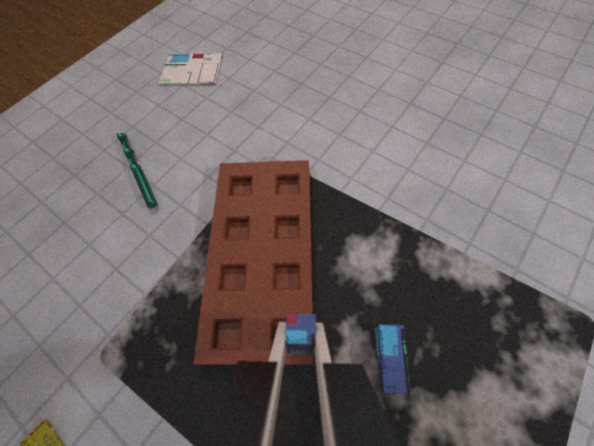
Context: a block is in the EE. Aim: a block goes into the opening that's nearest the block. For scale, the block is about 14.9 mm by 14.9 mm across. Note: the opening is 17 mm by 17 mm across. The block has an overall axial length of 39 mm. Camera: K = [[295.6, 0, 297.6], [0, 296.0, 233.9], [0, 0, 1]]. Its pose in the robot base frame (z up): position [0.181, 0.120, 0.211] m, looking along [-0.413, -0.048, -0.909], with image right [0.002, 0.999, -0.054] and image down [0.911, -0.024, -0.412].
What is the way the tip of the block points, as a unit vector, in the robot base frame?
[0.07, -0.05, -1.00]

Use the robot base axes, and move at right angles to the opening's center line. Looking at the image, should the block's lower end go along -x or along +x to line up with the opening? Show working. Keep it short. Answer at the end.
Move right ≈ -10.1 mm, along [0.00, 1.00, 0.00]
Move toward the bottom of the picture ≈ -5.1 mm, along [1.00, 0.00, 0.00]
x: -10.1 × 0.0 + -5.1 × 1.0 = -5.1 mm
So: -x

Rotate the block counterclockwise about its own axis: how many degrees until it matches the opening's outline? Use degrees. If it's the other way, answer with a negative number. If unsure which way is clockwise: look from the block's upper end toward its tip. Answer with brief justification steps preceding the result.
Across its tip, its midline runs from [288, 340] to [312, 341]
Matched to the opening, that would run from [288, 341] to [312, 341]
So it's rolled about 1° clockwise
So: 1

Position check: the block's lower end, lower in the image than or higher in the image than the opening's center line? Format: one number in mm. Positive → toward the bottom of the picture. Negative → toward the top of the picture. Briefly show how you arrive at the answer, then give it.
Tip at [300, 341], opening at [285, 333]
Gap along the axis ≈ 6.7 mm
Pushed straight in, it lands at [300, 341]
Its miss has a component of 8.5 px toward the bottom of the picture
Scale that way ≈ 1.66 px/mm
Offset = 8.5 / 1.66 = 5.1 mm
So: 5.1

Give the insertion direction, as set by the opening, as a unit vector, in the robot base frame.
[0.00, 0.00, -1.00]

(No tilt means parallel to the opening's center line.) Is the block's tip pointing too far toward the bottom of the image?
Yes

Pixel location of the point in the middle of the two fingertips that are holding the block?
[300, 332]

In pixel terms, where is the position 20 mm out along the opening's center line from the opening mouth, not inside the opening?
[281, 329]

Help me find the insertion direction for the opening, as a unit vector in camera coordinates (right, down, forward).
[0.05, 0.41, 0.91]

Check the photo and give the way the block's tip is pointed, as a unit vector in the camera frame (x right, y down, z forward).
[0.00, 0.48, 0.88]
